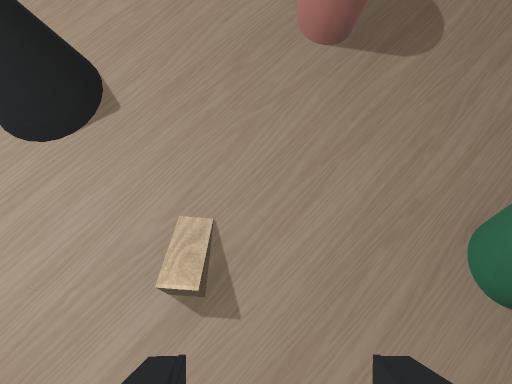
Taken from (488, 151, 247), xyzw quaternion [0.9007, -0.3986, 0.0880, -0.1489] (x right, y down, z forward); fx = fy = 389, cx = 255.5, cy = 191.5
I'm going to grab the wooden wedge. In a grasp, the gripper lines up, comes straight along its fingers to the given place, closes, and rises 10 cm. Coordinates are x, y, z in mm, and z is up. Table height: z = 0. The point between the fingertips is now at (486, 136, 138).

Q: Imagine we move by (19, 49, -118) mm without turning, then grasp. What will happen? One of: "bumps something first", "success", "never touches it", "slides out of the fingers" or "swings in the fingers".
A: bumps something first

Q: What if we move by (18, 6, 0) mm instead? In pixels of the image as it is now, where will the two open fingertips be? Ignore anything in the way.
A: (216, 310) and (390, 310)
